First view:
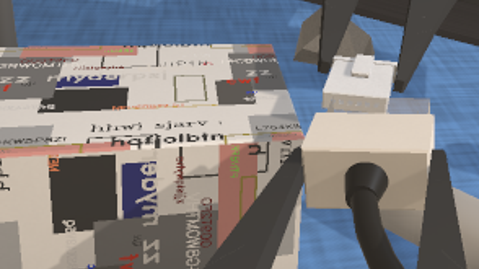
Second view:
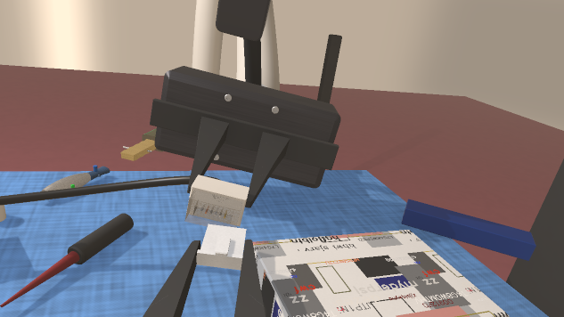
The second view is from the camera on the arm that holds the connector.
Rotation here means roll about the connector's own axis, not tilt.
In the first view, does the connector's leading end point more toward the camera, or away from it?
Toward
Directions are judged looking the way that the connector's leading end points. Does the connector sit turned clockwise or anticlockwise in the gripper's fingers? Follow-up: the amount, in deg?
Clockwise, 9°
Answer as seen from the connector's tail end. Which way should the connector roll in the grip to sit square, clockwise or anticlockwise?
Anticlockwise
